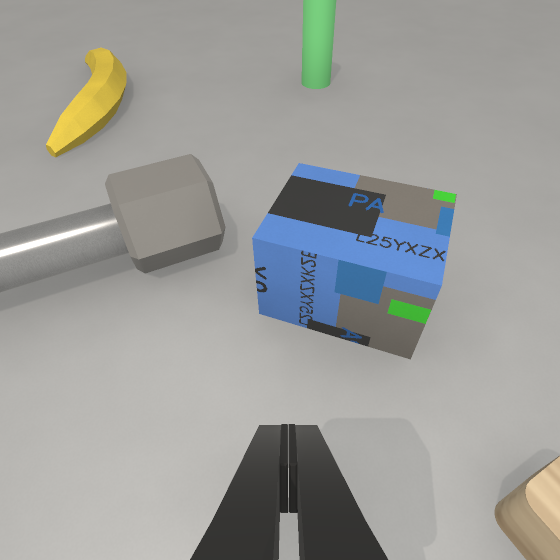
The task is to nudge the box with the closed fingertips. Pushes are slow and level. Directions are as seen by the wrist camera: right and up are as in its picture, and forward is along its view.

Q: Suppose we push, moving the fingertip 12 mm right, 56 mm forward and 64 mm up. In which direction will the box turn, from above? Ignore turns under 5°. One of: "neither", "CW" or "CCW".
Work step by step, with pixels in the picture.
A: The push goes from (288, 442) to (312, 253).
In the picture, it goes mostly up.
The center of mass is at (352, 257). Projected to the push's height, it's at (350, 270).
The push's line passes left of the center of mass.
Pushing up, left of the center of mass, turns it clockwise.
Answer: CW

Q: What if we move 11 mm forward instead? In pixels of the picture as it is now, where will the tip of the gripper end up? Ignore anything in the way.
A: (287, 429)

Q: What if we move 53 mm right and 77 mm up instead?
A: (456, 201)

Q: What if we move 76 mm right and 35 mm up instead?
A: (527, 334)

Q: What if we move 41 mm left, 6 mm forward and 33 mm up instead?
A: (164, 335)
